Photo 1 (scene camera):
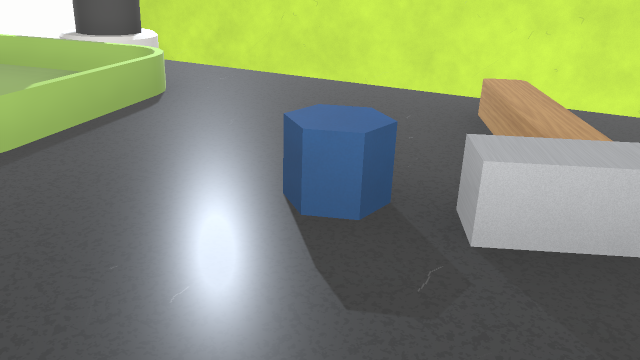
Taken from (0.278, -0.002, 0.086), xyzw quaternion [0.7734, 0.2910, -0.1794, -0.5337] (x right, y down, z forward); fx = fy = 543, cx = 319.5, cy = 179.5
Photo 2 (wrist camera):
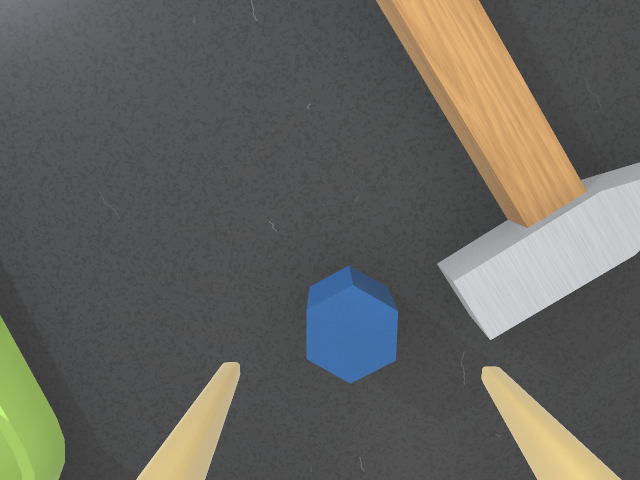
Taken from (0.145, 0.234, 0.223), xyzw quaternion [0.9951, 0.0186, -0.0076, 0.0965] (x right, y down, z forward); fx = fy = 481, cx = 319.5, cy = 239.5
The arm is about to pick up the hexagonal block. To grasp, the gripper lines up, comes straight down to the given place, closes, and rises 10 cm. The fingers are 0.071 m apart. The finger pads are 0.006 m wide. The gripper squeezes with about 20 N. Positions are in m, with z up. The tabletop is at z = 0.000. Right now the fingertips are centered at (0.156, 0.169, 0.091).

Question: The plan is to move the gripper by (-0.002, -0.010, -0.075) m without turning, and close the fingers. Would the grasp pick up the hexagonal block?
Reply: Yes.

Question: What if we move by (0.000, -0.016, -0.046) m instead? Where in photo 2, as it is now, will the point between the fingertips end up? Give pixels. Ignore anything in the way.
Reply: (350, 355)

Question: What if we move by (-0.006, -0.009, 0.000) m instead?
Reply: (339, 397)

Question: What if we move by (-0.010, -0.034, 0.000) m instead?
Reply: (322, 471)

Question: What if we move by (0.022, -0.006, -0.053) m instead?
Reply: (404, 327)

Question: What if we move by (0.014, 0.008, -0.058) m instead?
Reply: (385, 290)
